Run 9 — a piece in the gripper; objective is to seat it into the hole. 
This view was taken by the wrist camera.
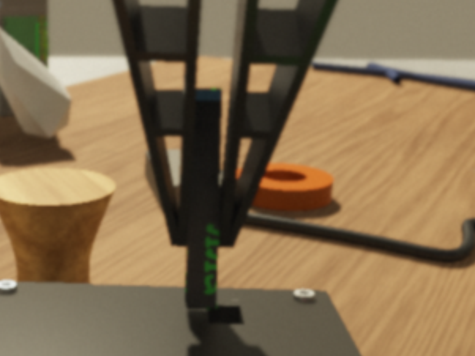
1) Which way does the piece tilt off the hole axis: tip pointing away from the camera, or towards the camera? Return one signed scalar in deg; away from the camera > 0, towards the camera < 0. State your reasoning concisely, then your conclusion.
Tip at (200, 304)
30 mm back along its center line: (204, 143)
If it were straight, that would be at (206, 145)
The difference has a component of 3.5 px away from the camera
At about 0.89 px/mm, that's 3.5 / 0.89 = 3.9 mm
Its tail end leans asin(3.9 / 30) = 7° that way, so its tip points towards the camera
Answer: -7
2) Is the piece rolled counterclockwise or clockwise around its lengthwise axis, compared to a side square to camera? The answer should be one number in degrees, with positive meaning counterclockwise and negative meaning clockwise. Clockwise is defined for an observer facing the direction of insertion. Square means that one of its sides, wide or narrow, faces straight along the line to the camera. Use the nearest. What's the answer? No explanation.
3
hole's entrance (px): (224, 314)
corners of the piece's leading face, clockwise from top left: (184, 298), (213, 299), (216, 309), (185, 309)
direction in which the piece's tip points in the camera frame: [-0.02, 0.99, 0.11]
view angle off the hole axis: 70°
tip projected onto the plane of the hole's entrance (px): (199, 314)
